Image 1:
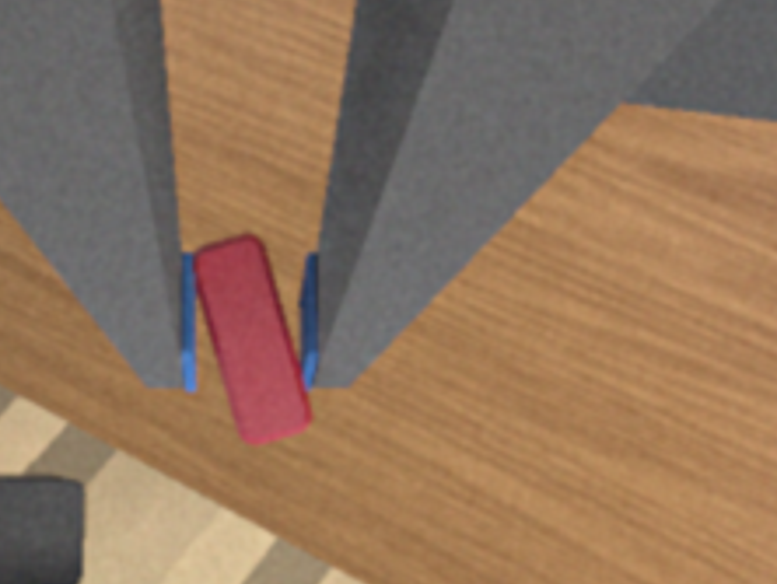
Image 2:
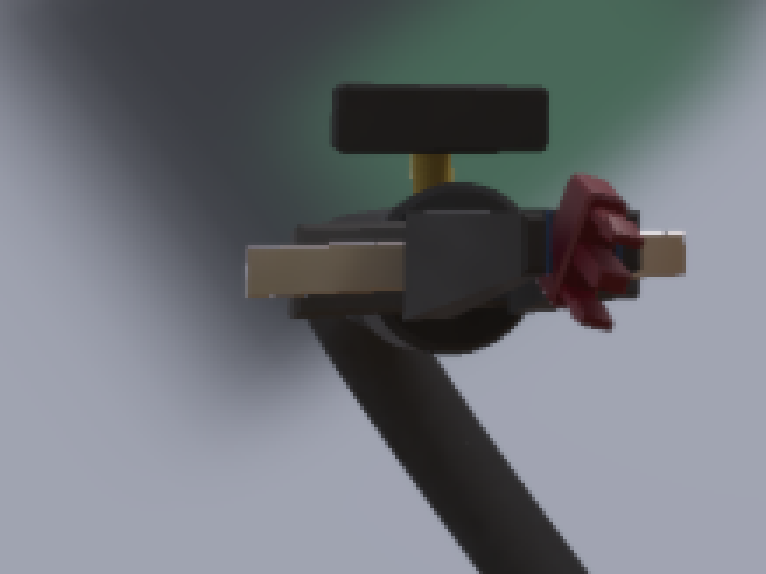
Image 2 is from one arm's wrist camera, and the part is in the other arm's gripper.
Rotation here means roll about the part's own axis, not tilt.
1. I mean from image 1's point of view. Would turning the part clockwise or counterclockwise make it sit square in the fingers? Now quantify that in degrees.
16° clockwise
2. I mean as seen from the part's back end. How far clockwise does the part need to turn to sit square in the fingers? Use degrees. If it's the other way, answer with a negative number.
16
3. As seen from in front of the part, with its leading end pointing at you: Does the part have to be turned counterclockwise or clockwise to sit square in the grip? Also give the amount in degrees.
16° counterclockwise
